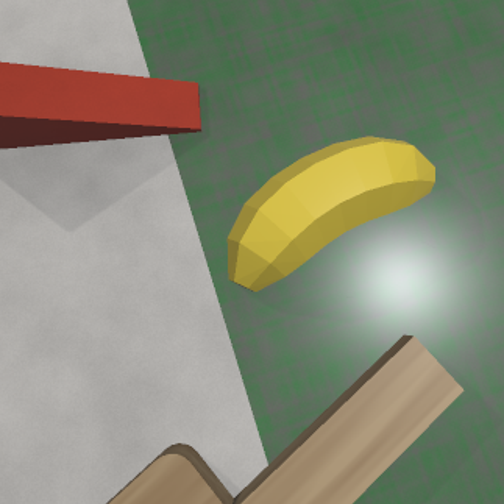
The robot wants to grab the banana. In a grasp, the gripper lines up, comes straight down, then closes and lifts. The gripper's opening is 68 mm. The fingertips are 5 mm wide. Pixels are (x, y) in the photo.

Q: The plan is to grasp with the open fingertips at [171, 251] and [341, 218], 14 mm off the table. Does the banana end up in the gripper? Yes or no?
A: No
